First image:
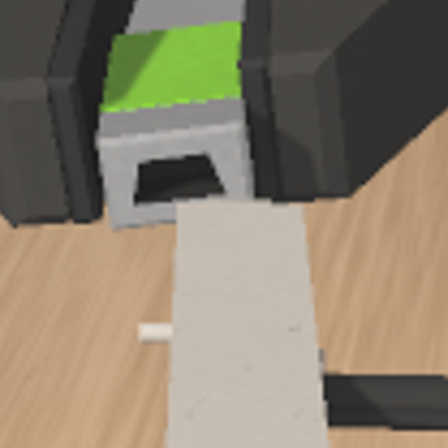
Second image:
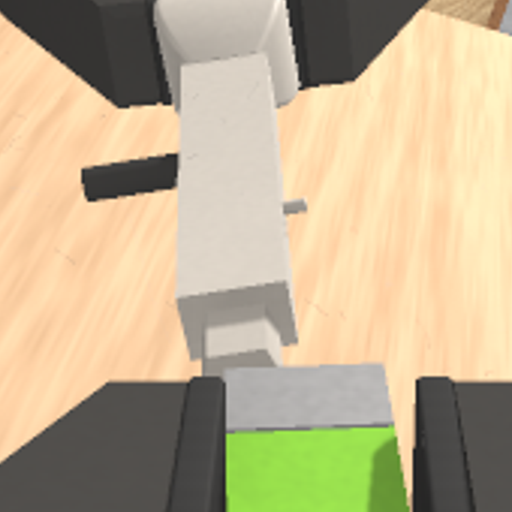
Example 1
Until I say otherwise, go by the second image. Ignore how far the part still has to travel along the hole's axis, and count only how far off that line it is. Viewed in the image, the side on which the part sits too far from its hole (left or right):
Left
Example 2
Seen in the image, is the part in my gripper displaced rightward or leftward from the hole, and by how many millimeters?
Leftward, 3.7 mm
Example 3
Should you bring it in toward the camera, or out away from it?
In toward the camera
